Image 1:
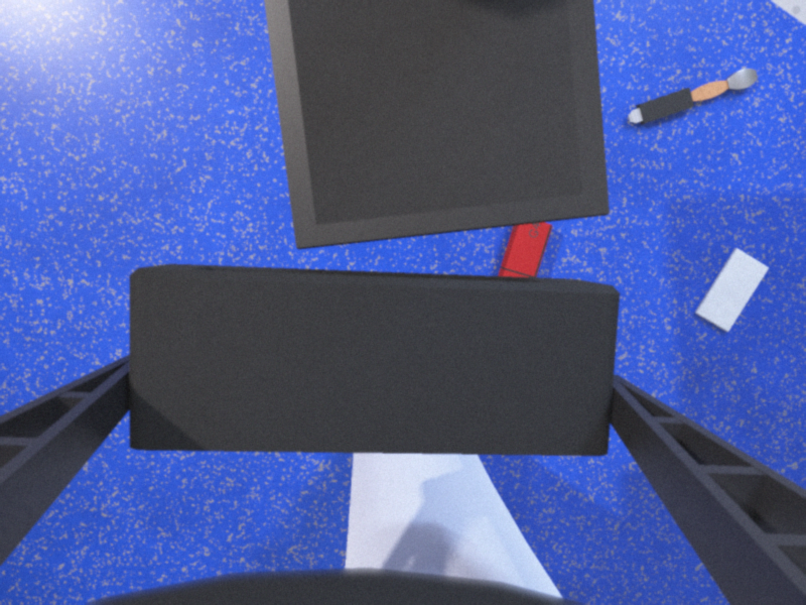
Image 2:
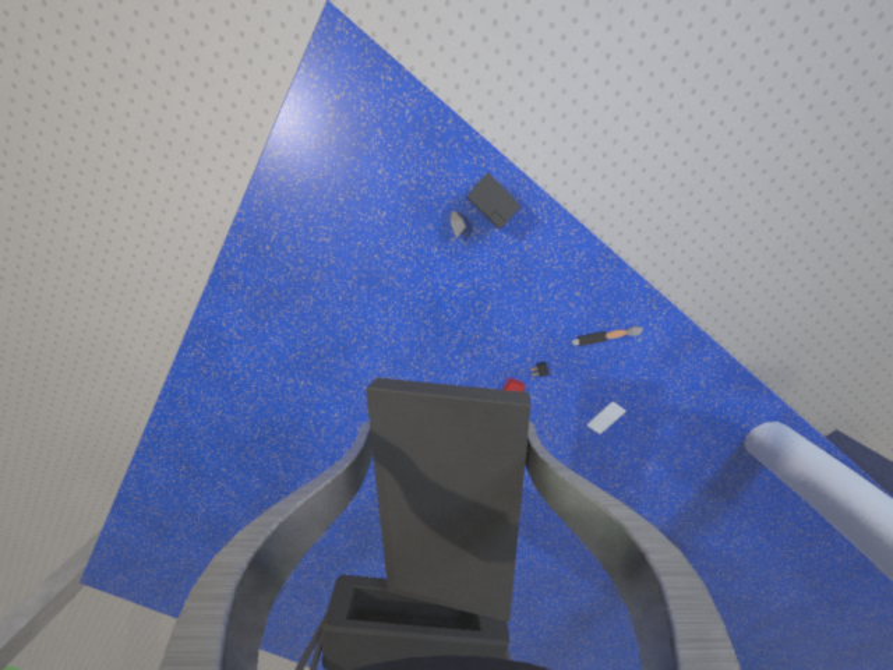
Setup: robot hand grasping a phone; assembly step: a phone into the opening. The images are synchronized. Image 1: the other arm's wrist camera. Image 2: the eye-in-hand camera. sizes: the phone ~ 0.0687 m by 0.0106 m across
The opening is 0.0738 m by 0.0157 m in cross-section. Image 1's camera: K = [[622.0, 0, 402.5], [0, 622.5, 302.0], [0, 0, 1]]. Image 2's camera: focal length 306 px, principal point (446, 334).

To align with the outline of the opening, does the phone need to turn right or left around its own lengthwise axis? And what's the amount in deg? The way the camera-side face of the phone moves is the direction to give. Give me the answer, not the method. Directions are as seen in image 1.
right, 12.4 degrees
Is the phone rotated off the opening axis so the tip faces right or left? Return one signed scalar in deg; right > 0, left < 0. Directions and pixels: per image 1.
8.7
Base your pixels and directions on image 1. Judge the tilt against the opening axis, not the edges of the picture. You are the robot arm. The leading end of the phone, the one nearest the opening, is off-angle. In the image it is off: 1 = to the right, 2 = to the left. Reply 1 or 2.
1
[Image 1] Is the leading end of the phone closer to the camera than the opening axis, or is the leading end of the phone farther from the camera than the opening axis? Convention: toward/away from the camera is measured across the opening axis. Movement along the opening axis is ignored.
farther
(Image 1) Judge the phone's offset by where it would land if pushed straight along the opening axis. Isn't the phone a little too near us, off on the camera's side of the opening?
No
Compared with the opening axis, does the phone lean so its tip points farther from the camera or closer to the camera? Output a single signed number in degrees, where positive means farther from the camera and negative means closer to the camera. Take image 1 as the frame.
0.9
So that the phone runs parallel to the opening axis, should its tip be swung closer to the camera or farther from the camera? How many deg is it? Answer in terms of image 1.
closer, 0.9 degrees
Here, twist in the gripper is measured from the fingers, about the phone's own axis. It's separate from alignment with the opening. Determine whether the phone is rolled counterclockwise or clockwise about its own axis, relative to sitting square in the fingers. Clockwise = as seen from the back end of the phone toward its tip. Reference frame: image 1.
clockwise
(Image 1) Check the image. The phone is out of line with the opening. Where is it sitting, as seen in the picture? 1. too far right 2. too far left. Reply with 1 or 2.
1
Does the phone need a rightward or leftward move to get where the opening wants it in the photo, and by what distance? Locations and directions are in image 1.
Leftward, 17.0 mm
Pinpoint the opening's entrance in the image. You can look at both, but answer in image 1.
(371, 274)
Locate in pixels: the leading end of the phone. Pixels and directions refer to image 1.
(448, 232)
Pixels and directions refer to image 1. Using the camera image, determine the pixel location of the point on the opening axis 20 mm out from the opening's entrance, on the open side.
(374, 183)
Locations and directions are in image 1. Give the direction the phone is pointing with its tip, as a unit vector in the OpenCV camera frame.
[0.11, 0.99, 0.11]
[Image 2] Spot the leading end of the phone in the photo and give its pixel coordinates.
(448, 596)
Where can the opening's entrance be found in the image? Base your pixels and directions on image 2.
(415, 607)
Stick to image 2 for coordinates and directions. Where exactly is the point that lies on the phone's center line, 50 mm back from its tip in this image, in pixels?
(447, 532)
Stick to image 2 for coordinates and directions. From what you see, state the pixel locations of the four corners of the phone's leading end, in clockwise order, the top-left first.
(394, 574), (509, 600), (508, 621), (388, 591)
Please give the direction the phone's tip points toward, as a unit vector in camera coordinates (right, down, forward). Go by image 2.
[0.01, 0.94, 0.34]
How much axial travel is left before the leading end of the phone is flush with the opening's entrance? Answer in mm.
9.9 mm
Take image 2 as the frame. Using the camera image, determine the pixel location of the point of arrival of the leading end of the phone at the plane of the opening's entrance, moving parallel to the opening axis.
(445, 607)
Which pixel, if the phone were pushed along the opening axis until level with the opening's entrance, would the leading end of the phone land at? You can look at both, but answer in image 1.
(446, 276)
